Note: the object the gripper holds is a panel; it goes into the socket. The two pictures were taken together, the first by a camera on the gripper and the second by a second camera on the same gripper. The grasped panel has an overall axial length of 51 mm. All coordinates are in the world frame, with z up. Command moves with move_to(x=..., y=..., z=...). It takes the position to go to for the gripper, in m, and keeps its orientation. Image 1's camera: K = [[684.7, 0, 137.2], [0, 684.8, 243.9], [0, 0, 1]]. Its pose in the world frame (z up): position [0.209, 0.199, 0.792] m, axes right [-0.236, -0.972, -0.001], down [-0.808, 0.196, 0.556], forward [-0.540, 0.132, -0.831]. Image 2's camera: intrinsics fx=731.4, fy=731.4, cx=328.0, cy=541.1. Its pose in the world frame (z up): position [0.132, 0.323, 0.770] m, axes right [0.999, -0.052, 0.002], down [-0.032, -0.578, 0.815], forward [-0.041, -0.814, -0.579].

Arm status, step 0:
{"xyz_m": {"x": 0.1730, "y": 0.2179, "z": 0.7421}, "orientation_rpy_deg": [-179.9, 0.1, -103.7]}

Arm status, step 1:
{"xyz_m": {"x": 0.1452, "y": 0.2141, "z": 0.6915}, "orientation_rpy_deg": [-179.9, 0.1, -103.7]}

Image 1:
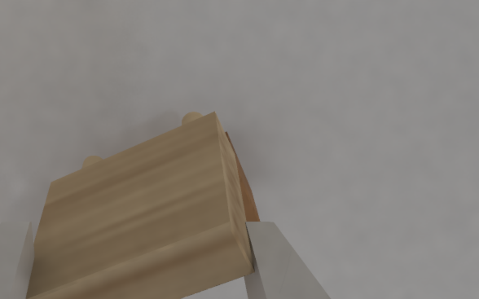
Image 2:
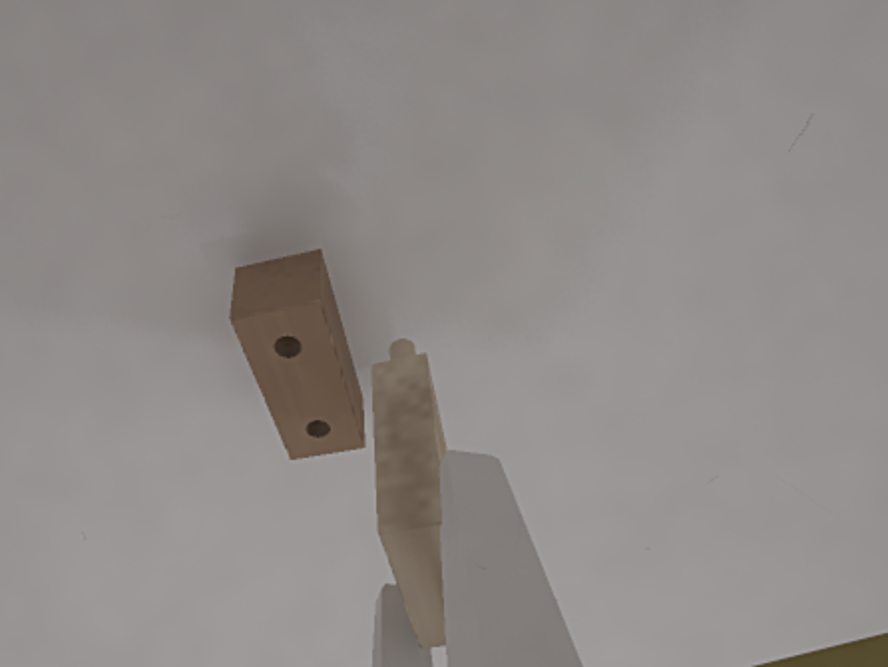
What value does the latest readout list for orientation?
[-179.9, 0.1, -103.7]

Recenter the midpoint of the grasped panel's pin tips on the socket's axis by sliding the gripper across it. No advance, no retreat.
move_to(x=0.1218, y=0.2143, z=0.6915)

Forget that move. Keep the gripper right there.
move_to(x=0.1452, y=0.2141, z=0.6915)
